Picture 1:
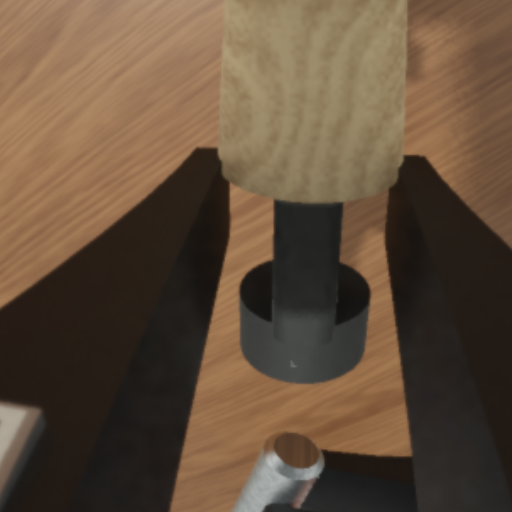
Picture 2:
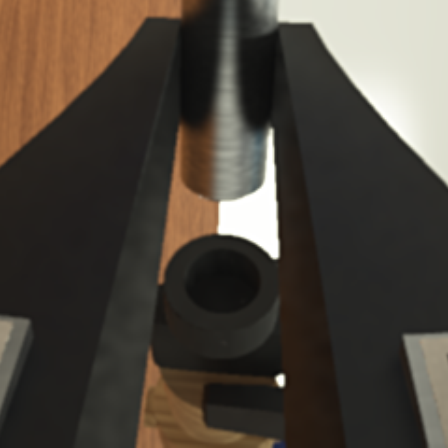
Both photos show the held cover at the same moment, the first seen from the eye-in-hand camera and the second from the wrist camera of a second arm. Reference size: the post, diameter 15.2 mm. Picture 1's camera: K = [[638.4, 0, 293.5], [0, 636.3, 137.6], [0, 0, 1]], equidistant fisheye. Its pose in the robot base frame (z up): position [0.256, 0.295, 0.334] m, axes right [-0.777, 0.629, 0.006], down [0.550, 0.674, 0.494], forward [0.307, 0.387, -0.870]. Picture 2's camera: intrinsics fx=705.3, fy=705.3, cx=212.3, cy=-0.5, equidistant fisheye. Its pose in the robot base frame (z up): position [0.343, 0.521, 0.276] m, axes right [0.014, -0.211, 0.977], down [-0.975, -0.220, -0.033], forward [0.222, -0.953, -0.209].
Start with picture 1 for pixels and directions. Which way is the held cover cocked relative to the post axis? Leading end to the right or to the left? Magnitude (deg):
Right, 16 degrees
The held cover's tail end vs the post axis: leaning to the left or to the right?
Left
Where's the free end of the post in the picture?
(296, 450)
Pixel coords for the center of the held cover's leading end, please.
(302, 343)
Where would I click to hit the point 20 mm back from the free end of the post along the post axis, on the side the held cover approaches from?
(325, 394)
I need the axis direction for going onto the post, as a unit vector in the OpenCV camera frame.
[-0.31, 0.88, 0.35]
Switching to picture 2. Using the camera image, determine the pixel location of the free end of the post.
(223, 183)
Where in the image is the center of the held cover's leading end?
(222, 280)
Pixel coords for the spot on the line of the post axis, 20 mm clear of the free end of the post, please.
(219, 267)
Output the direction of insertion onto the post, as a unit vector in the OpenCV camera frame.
[0.03, -0.94, -0.35]
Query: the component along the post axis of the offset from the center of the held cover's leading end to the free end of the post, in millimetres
32 mm
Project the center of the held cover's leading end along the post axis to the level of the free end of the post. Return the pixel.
(228, 155)
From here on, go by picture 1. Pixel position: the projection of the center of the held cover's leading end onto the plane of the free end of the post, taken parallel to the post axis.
(257, 441)
